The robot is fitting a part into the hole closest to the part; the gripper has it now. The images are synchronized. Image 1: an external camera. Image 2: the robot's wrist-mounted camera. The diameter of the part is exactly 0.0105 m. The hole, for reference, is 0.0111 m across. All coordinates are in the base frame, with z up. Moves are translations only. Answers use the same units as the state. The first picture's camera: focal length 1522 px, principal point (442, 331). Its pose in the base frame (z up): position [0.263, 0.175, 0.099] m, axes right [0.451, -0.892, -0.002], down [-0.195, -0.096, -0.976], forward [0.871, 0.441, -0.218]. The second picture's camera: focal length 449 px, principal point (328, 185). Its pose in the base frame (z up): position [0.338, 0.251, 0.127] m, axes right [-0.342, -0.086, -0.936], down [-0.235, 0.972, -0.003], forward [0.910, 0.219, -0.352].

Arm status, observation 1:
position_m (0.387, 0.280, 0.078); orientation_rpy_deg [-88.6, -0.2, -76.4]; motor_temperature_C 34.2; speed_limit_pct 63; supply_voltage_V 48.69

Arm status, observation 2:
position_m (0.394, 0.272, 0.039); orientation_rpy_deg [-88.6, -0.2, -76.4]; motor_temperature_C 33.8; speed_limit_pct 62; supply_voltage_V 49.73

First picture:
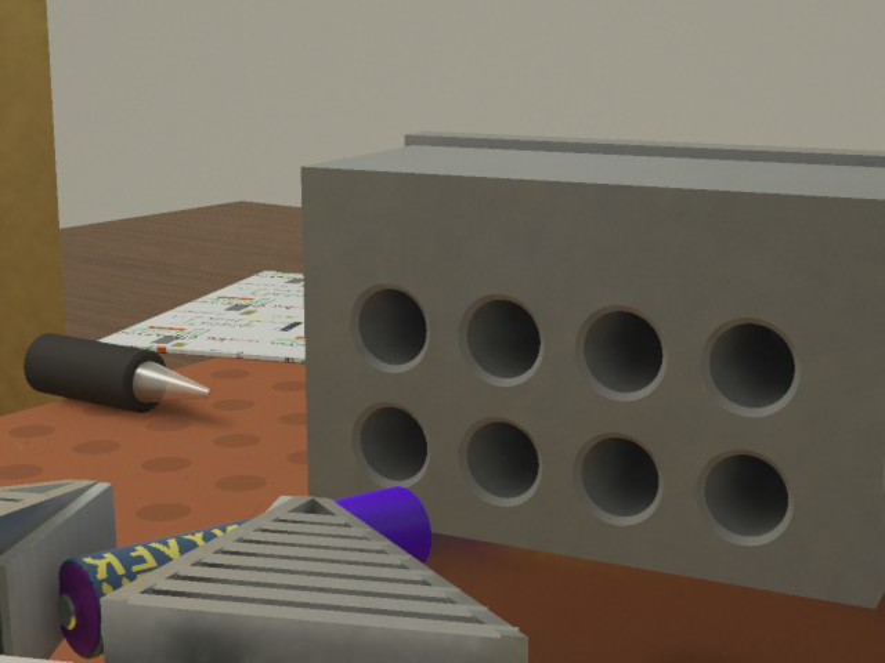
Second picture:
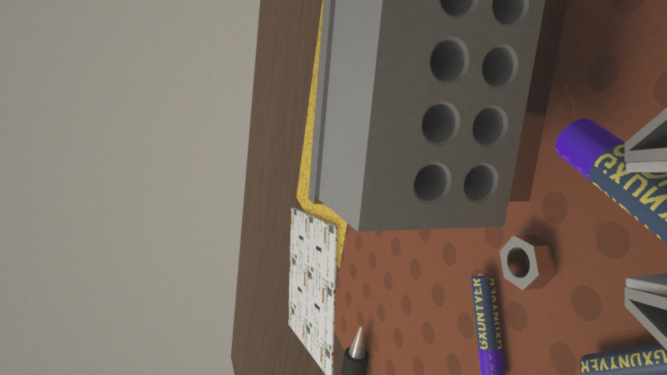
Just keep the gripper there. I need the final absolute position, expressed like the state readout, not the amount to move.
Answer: (0.394, 0.272, 0.039)

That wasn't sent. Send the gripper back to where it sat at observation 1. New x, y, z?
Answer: (0.387, 0.280, 0.078)
